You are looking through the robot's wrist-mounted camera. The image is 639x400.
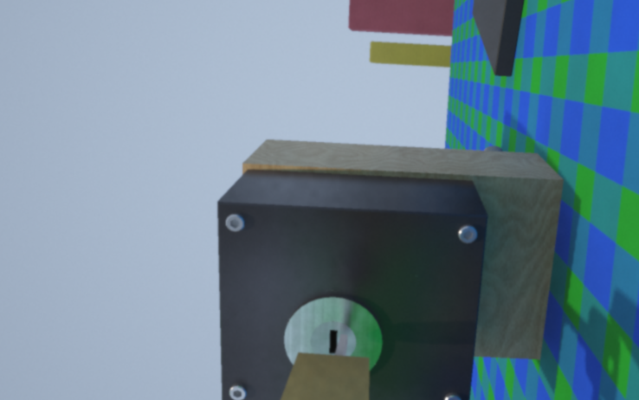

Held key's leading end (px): (344, 343)
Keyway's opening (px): (333, 341)
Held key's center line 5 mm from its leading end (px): (342, 350)
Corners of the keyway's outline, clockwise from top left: (329, 329), (337, 330), (336, 353), (329, 353)
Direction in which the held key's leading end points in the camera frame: [0.01, -0.05, 1.00]
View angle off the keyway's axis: 34°
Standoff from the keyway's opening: 3.6 mm
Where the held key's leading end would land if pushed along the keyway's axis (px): (345, 336)
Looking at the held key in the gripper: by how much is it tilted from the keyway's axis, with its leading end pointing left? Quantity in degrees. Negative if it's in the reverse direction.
-3
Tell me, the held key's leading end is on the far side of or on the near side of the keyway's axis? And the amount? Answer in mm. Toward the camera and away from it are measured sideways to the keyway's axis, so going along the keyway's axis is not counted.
2.5 mm to the near side
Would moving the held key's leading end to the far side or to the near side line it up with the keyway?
Far side
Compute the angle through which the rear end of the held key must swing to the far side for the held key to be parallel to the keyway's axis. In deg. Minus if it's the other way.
11
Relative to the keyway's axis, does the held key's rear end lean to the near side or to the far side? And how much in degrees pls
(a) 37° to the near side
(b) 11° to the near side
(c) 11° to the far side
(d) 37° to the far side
b
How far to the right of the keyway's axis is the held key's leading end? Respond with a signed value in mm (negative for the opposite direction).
3.2
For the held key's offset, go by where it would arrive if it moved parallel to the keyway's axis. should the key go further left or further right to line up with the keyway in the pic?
further left
